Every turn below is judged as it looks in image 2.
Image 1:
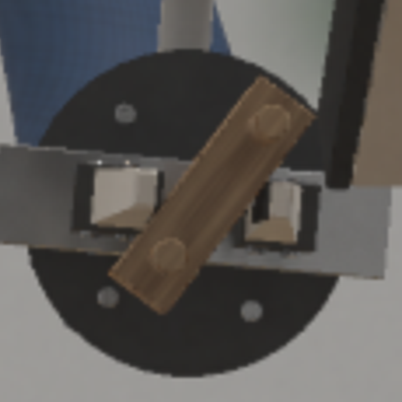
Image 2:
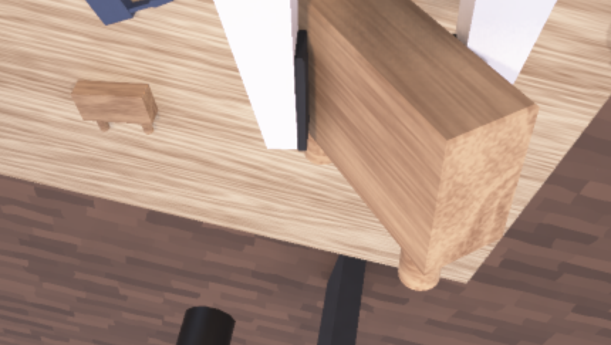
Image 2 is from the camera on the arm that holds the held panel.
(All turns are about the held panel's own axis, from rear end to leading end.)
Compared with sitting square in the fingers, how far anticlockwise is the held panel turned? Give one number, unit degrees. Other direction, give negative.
+32
